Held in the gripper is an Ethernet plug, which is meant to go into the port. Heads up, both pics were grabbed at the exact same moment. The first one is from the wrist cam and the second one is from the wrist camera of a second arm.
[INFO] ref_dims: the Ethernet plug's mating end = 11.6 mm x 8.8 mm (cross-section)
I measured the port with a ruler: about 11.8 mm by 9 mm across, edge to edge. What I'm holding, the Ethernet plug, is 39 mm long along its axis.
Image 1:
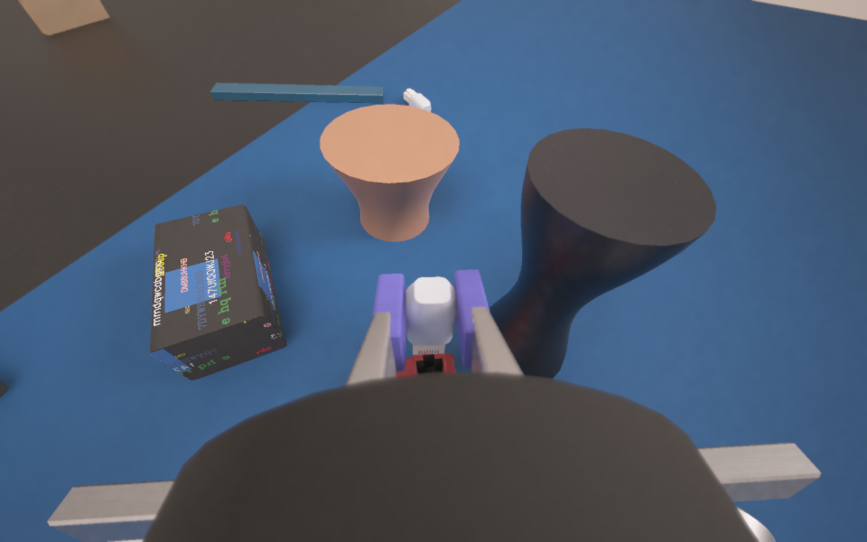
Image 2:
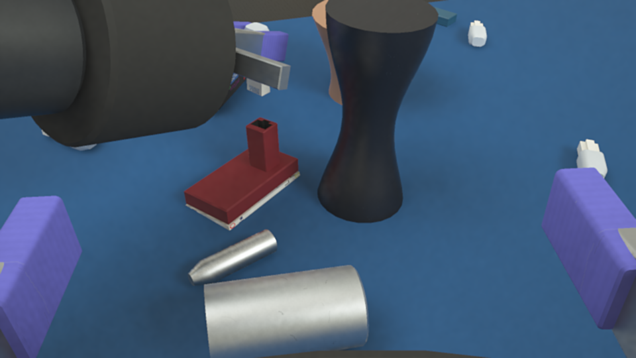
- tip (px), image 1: [428, 346]
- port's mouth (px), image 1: [429, 367]
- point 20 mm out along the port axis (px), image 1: [428, 348]
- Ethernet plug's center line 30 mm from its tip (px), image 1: [431, 305]
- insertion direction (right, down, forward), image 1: [0.02, 0.59, 0.80]
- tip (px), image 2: [258, 91]
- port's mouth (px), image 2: [261, 124]
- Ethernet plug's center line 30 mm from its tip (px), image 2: [256, 41]
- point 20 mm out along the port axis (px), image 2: [258, 94]
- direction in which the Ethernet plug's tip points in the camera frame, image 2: [-0.04, 0.79, 0.61]
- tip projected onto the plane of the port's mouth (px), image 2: [261, 124]
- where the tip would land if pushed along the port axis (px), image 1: [429, 366]
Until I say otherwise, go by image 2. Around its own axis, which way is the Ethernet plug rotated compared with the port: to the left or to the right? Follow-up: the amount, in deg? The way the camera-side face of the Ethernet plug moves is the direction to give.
left, 3°
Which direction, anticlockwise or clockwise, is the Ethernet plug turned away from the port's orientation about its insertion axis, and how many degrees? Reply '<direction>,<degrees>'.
clockwise,3
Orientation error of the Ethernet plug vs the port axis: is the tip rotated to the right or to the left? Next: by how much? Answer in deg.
left, 3°
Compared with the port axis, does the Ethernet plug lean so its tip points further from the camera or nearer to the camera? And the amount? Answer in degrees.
further, 3°
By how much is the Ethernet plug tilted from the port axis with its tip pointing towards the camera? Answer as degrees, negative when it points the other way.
-3
